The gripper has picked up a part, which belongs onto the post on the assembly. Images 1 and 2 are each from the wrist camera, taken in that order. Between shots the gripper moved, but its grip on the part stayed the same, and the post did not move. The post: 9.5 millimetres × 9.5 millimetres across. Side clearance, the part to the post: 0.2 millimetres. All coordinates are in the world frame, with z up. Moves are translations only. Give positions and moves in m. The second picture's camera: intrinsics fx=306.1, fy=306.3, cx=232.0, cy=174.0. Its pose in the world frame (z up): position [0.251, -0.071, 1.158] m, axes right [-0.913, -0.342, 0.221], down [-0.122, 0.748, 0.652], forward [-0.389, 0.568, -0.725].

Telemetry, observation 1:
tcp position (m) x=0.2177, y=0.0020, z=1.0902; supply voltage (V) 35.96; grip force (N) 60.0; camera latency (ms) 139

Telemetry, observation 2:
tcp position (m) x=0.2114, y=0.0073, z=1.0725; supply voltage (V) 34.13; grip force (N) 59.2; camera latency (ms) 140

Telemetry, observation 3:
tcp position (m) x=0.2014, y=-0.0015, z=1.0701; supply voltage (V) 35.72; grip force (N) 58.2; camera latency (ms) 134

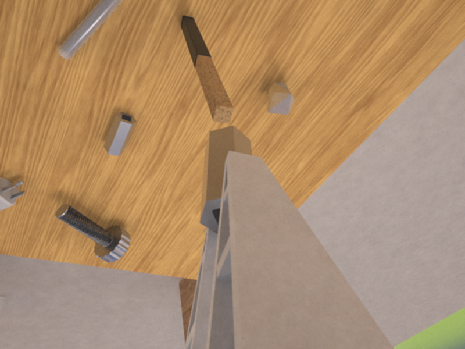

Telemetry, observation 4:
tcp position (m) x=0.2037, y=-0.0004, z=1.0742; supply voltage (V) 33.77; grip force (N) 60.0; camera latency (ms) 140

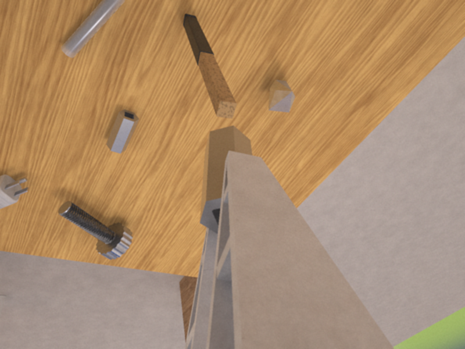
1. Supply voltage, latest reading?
33.77 V

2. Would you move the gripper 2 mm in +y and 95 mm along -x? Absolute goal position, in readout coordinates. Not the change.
x=0.1087, y=0.0016, z=1.0742

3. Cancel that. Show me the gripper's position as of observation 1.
x=0.2177, y=0.0020, z=1.0902
